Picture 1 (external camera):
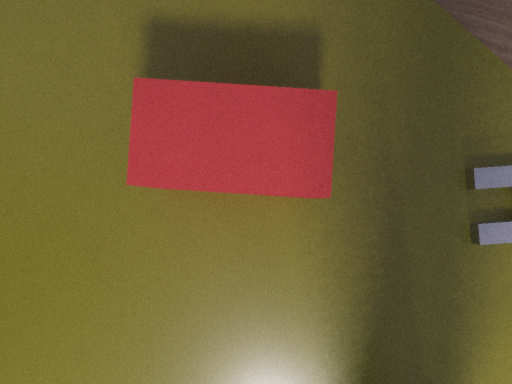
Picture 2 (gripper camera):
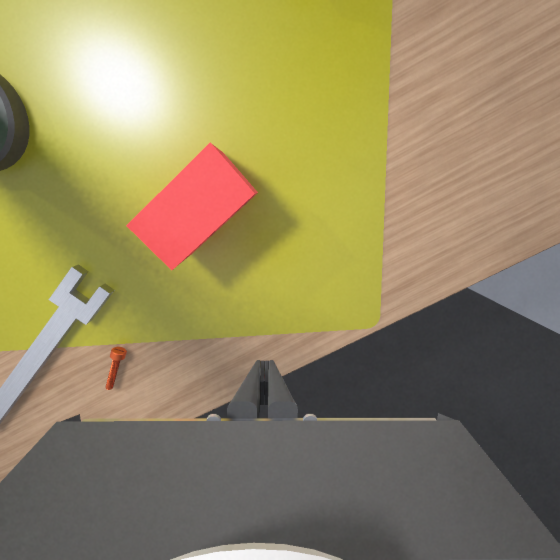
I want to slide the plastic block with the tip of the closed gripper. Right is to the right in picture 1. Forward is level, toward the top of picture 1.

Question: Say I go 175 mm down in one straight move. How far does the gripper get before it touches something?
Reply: About 167 mm
